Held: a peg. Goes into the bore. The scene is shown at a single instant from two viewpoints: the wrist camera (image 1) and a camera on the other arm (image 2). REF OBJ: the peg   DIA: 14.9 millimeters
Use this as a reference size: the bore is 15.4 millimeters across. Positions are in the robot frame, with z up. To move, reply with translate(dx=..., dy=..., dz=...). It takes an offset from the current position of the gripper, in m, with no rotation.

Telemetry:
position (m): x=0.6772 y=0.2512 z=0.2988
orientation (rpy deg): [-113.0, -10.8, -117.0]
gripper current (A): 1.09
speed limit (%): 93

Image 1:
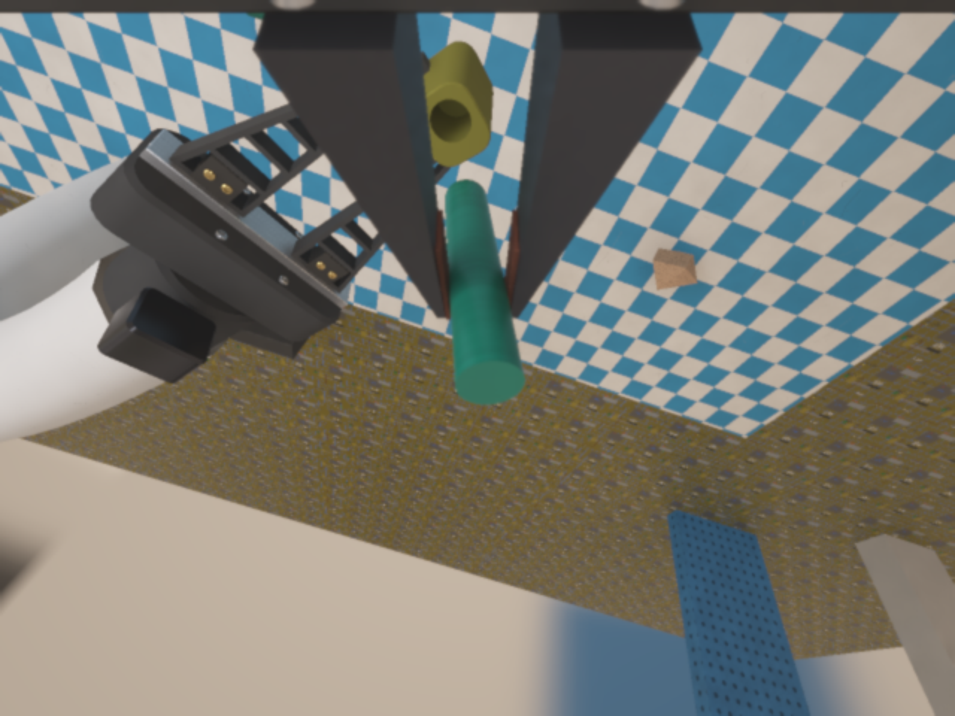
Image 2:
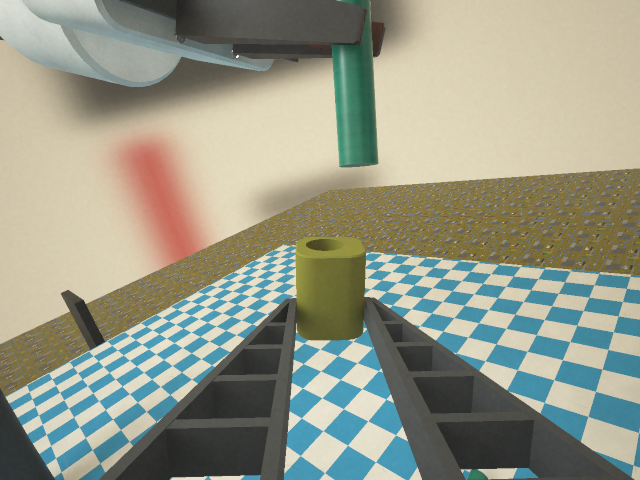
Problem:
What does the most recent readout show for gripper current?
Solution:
1.09 A
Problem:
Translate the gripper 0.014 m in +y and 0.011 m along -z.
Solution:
translate(dx=0.0000, dy=0.0140, dz=-0.0110)
